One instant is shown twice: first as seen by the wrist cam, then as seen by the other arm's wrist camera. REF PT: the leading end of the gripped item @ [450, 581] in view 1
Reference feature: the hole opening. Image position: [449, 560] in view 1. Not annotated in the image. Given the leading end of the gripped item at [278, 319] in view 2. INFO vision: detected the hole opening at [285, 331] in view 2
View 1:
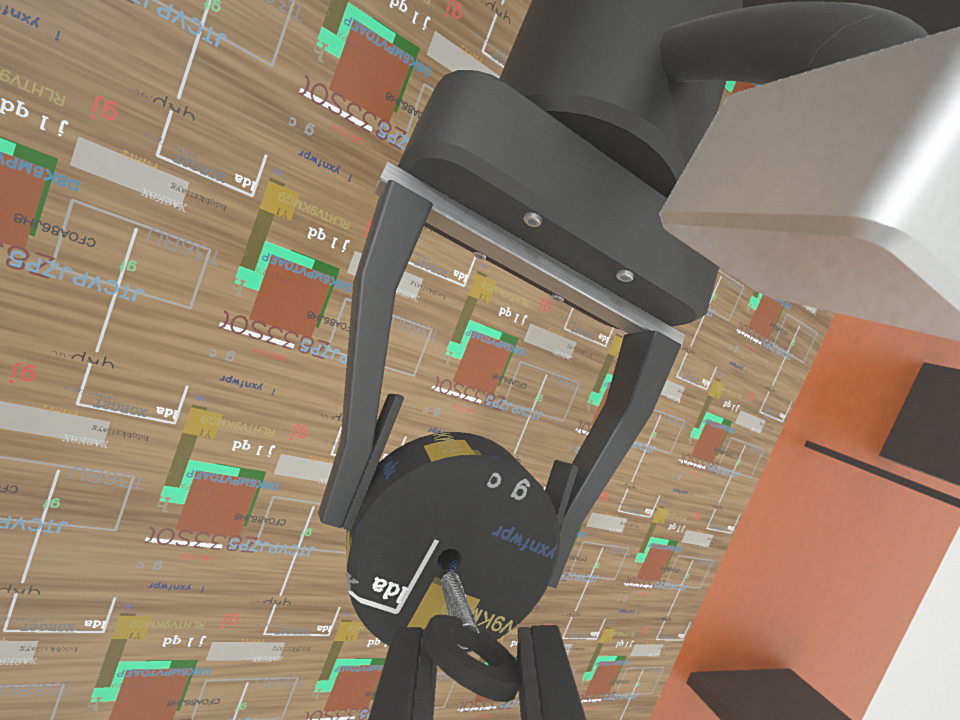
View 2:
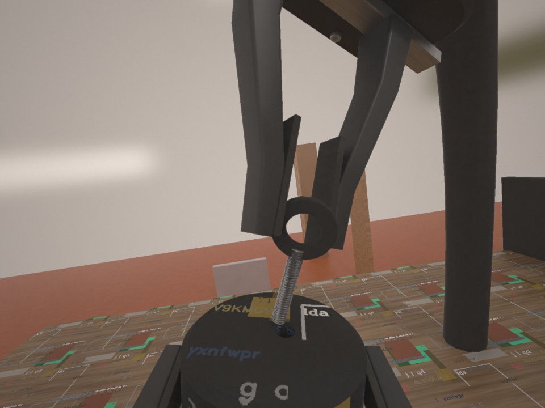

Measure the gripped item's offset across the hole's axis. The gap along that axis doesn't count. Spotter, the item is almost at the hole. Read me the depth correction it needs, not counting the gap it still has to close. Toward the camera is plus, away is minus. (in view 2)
+5 mm
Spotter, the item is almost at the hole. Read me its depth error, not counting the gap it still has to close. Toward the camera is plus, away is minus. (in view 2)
-5 mm
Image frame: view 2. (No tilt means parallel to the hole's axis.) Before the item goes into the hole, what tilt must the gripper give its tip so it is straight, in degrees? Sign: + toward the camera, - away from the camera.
+10°
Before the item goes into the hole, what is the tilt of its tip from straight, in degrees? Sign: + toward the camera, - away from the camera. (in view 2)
-10°
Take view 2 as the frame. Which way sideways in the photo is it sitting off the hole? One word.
left
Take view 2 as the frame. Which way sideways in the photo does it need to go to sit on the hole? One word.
right
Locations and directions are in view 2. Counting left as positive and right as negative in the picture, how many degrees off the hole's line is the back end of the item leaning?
-12°
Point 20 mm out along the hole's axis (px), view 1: [469, 612]
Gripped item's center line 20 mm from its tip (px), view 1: [461, 617]
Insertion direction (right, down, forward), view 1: [-0.29, -0.17, 0.94]
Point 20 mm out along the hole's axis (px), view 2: [287, 272]
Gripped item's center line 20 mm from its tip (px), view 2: [292, 270]
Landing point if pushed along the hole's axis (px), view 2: [278, 322]
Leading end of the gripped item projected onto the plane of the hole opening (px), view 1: [449, 579]
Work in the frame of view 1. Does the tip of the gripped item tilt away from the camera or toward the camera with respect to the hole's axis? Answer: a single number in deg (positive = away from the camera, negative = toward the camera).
15
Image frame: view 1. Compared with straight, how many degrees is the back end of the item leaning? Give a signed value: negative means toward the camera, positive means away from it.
-15°
